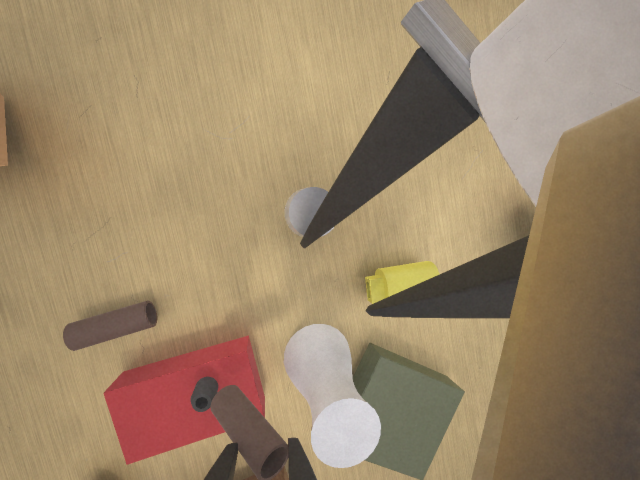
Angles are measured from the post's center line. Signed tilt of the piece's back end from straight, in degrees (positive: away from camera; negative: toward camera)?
+2°
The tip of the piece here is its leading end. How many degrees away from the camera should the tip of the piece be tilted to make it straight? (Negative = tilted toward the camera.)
2°
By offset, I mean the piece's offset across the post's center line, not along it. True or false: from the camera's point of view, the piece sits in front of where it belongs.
True
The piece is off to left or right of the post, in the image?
Right
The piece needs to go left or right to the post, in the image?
Left
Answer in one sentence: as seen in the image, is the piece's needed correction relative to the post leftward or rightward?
Its needed correction is leftward.
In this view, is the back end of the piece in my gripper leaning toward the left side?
No
